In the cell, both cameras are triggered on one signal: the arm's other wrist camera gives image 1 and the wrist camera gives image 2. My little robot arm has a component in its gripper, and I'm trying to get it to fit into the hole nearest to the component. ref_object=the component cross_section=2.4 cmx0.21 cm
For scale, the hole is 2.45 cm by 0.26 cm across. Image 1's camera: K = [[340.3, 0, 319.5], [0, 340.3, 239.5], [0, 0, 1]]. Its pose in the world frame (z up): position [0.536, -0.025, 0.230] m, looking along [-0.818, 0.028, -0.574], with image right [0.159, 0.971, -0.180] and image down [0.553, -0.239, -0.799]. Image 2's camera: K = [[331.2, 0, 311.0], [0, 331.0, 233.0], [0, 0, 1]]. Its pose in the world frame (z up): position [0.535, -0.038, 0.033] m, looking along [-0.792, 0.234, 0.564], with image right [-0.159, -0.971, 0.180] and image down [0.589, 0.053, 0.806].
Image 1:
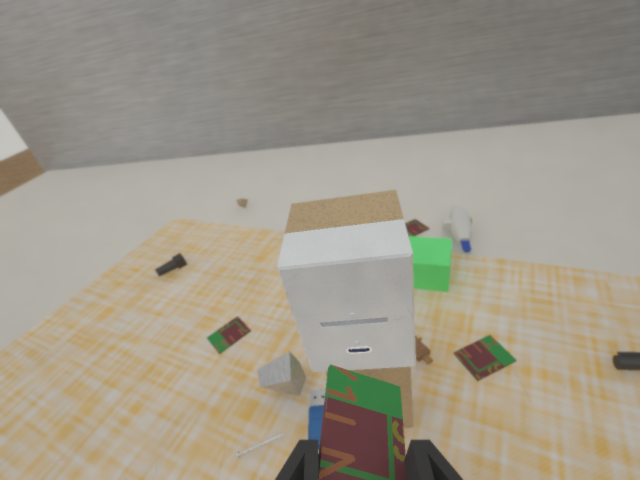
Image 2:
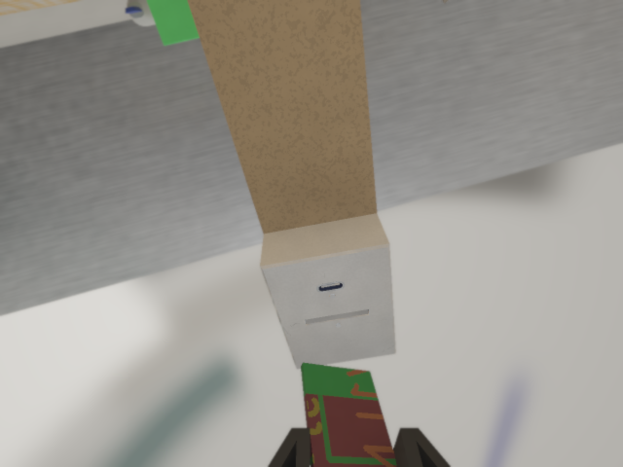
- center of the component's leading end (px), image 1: [364, 376]
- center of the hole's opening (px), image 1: [353, 322]
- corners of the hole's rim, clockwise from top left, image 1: [320, 323], [387, 317], [387, 322], [321, 327]
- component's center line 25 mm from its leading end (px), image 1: [363, 465]
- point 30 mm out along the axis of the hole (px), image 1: [356, 402]
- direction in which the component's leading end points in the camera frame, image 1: [0.11, -0.60, 0.79]
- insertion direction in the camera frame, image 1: [0.05, -0.59, 0.81]
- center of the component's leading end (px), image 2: [336, 368]
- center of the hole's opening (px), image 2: [336, 317]
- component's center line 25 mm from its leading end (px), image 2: [352, 452]
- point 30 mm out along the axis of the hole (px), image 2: [348, 393]
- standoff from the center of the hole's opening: 21 mm
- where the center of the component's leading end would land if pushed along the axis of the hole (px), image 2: [329, 317]
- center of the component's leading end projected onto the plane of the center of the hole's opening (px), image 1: [361, 323]

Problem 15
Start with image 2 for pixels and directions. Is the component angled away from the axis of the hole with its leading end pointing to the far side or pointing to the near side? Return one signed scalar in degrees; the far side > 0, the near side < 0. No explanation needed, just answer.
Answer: 1

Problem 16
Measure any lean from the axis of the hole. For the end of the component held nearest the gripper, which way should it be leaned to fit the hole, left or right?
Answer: left

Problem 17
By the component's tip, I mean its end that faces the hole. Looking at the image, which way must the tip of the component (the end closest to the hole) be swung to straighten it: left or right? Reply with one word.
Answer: right

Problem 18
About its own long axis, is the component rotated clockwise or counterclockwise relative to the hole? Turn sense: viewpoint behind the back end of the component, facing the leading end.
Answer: clockwise

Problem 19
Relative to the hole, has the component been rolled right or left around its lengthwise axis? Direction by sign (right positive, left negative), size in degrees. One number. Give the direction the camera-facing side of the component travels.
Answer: 30

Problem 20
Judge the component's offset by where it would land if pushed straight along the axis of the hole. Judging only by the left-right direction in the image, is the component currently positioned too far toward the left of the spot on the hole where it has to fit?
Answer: Yes

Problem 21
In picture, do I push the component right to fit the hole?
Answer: Yes

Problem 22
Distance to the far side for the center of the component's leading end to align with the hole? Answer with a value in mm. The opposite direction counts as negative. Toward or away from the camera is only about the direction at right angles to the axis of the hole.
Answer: 0
